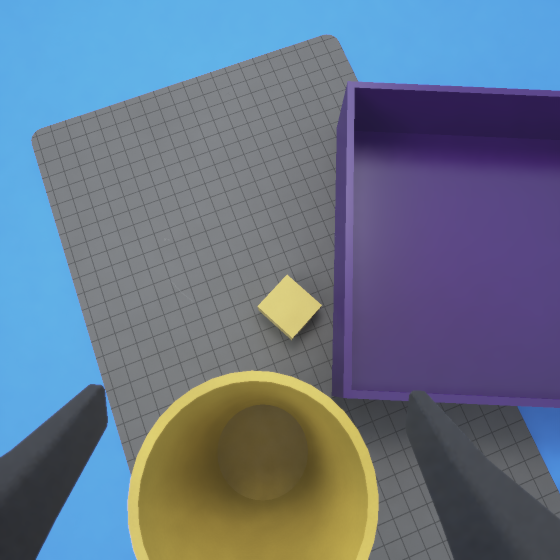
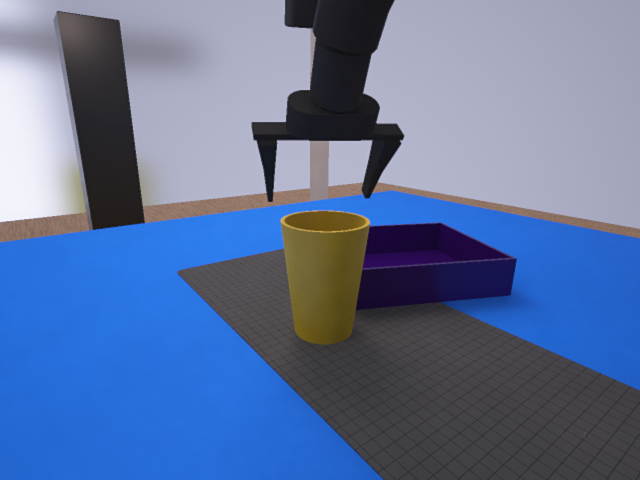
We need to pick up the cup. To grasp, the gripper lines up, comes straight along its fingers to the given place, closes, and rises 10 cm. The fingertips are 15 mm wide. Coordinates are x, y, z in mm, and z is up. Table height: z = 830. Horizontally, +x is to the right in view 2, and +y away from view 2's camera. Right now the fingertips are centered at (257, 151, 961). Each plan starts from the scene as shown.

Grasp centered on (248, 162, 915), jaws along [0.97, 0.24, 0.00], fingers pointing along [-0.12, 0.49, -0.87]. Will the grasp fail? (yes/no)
no

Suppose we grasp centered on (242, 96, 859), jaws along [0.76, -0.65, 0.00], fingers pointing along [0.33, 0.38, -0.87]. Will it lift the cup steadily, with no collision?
No.

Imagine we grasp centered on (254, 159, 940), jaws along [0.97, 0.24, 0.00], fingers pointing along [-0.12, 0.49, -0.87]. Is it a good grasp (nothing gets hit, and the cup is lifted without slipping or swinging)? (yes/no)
no

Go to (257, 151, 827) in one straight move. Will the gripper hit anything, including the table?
Yes

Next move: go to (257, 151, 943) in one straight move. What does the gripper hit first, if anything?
Nothing

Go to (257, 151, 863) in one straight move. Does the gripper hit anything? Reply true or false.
true
